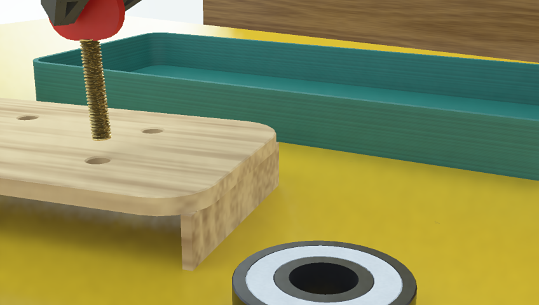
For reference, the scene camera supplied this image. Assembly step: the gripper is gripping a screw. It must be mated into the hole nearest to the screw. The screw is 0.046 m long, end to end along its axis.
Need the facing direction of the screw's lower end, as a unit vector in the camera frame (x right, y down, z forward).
[0.06, 0.96, 0.28]
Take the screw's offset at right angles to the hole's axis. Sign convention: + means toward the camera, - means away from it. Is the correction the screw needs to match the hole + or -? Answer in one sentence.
The correction is +.
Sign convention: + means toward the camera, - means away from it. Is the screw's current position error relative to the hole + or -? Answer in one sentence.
The error is -.
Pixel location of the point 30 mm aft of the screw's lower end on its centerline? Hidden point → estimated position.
(89, 37)
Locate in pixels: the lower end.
(101, 138)
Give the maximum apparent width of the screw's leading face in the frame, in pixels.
20 px
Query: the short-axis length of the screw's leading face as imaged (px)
5 px
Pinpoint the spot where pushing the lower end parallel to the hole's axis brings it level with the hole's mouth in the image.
(102, 155)
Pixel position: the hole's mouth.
(98, 160)
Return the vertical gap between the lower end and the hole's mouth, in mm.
5.3 mm
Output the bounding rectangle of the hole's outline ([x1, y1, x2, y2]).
[86, 156, 110, 163]
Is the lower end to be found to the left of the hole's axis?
No
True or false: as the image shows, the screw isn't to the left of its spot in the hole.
True
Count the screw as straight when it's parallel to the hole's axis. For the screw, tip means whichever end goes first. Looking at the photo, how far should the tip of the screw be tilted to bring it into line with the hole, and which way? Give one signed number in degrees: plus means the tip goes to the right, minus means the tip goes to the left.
-3°
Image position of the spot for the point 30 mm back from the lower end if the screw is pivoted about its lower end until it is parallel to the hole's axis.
(95, 37)
